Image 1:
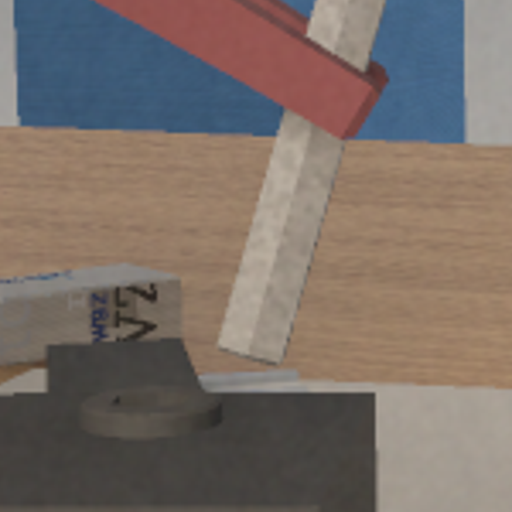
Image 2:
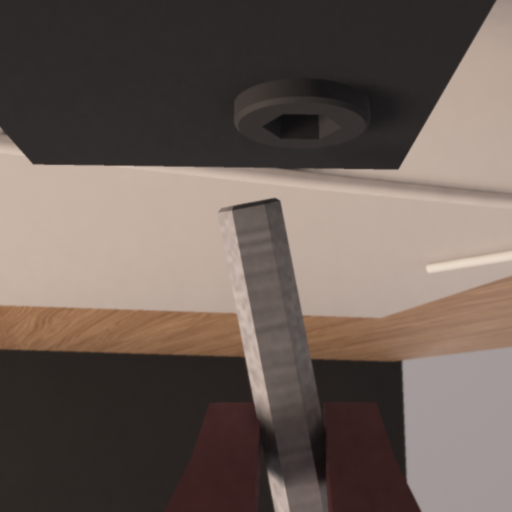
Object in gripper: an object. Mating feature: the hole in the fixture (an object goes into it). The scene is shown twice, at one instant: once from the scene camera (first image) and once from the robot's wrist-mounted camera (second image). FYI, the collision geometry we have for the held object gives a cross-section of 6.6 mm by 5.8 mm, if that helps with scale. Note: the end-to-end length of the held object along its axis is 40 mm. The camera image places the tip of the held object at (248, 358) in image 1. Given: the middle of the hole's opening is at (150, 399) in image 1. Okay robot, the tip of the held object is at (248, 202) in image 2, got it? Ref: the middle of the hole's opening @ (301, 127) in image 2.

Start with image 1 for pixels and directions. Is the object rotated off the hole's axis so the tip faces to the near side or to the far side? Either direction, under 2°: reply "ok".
near side
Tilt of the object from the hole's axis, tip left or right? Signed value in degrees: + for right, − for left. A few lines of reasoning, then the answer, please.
Tip at (248, 358)
30 mm back along its center line: (342, 32)
If it were straight, that would be at (239, 18)
The difference has a component of 104.6 px right
At about 11.44 px/mm, that's 104.6 / 11.44 = 9.1 mm
Its back end leans asin(9.1 / 30) = 18° that way, so its tip points left
Answer: -18
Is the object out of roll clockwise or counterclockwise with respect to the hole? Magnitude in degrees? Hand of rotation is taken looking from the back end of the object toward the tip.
counterclockwise, 3°
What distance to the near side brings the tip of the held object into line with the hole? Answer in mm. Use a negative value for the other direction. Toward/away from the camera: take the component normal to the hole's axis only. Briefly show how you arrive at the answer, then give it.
Image 1: tip at (248, 358), hole at (150, 399)
Image 2: tip at (248, 202), hole at (301, 127)
Let g be the gap along the axis, d the offset away from image 1's camera, and s the offset to the right in image 1
s ≈ 8.8 mm
In image 1 it looks 3.2 mm out along the axis: 0.98 g + 0.21 d = 3.2
In image 2 it looks -5.6 mm across the axis (right is positive): 0.99 d + 0.11 s = -5.6
Solving: g = 4.7 mm, d = -6.6 mm
Answer: -6.6
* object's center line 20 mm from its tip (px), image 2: (284, 392)
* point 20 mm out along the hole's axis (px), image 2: (302, 344)
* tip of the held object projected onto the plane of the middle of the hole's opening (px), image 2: (249, 159)
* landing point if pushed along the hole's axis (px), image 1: (250, 411)
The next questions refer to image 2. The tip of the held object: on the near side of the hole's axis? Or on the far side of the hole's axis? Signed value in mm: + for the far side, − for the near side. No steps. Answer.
+9.7
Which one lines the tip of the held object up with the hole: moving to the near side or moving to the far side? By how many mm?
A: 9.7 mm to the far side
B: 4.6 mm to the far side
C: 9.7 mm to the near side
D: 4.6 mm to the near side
C
